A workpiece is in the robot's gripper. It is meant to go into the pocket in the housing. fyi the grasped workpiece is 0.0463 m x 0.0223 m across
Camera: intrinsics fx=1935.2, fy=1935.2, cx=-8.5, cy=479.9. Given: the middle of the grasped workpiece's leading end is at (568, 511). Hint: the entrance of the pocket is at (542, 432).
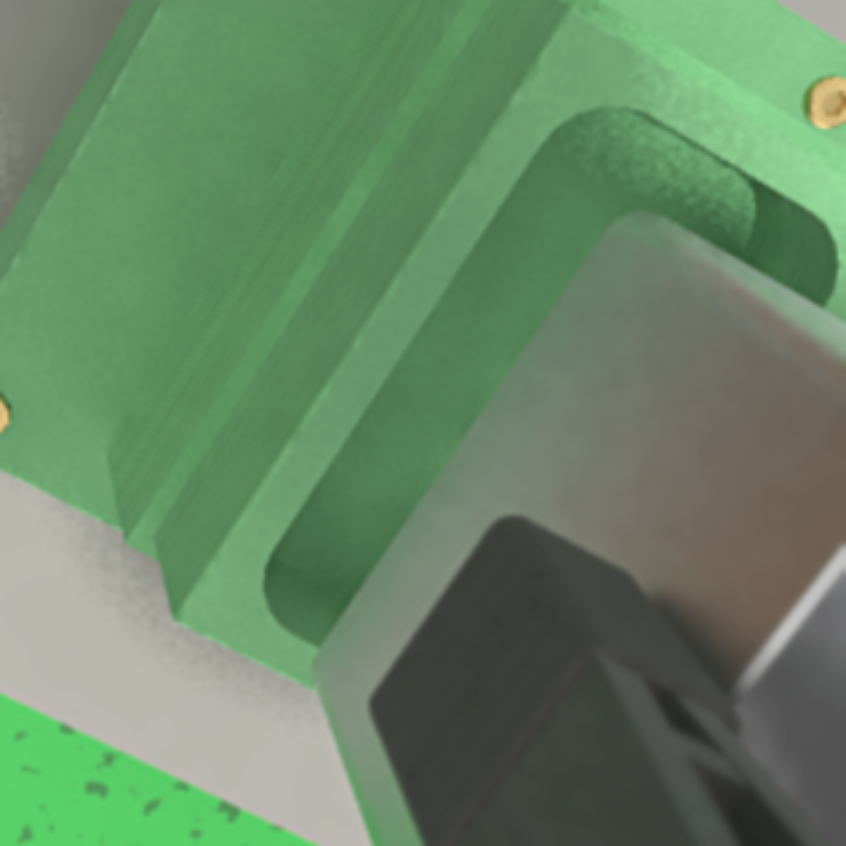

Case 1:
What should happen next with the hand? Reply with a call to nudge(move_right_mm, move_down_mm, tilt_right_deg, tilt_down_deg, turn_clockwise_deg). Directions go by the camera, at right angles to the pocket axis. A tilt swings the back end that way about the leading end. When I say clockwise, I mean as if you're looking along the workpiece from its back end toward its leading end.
nudge(1.1, -2.1, 0, 0, 0)
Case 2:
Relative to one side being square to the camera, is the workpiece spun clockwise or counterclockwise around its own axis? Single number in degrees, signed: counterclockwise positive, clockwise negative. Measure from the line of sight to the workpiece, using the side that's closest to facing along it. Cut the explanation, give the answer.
22
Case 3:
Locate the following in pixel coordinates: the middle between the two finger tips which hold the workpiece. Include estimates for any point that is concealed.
(712, 756)
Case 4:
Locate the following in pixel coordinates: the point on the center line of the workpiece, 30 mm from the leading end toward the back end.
(703, 691)
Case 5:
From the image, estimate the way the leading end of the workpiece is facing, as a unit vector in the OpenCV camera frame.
[-0.02, -0.38, 0.93]
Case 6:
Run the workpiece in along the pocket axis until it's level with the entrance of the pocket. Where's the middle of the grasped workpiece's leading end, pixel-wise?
(527, 455)
